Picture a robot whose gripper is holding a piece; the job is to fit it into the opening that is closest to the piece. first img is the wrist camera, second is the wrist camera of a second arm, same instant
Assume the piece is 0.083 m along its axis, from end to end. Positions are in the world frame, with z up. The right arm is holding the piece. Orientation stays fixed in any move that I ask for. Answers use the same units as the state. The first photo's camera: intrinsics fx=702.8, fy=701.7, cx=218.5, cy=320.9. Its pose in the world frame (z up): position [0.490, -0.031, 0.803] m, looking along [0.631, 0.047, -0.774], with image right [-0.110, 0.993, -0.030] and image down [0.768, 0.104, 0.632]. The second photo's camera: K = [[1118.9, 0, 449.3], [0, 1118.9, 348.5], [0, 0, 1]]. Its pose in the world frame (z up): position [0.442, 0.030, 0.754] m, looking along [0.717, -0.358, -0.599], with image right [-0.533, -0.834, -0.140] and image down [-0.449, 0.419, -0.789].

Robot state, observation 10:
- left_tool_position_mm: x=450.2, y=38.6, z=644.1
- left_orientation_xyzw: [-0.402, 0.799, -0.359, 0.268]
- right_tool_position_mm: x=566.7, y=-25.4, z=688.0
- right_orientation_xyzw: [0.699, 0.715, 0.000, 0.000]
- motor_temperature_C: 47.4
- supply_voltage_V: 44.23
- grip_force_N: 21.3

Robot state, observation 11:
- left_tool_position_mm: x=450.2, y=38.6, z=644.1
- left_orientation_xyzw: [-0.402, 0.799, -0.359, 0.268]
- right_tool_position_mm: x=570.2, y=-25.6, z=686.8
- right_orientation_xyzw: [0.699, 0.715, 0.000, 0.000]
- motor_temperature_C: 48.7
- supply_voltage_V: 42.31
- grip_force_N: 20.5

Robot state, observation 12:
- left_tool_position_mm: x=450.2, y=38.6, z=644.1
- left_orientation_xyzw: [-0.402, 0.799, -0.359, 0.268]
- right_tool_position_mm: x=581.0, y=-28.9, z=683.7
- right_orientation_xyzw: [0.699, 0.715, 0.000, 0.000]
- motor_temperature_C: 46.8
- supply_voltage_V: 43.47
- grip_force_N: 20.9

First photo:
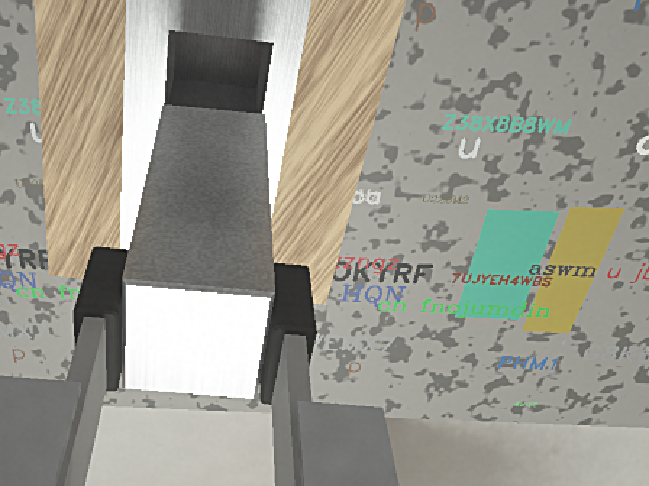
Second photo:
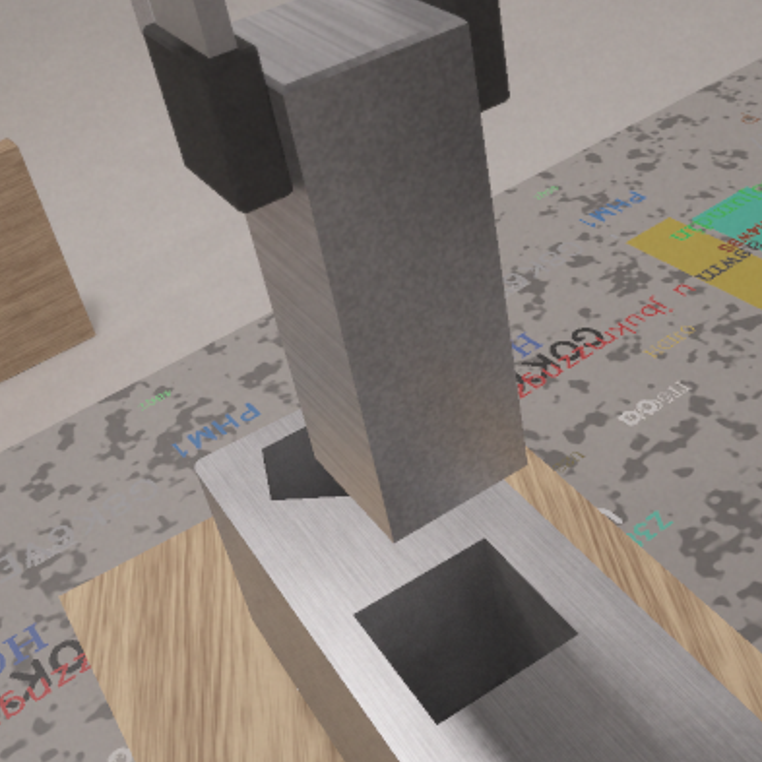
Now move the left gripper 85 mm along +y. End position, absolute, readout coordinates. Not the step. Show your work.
Now at x=450.2, y=38.6, z=644.1
Move by x=0.0, y=85.0, z=0.0
x: 450.2 + 0.0 = 450.2
y: 38.6 + 85.0 = 123.6
z: 644.1 + 0.0 = 644.1
So: x=450.2, y=123.6, z=644.1
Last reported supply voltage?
43.47 V
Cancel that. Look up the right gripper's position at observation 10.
x=566.7, y=-25.4, z=688.0
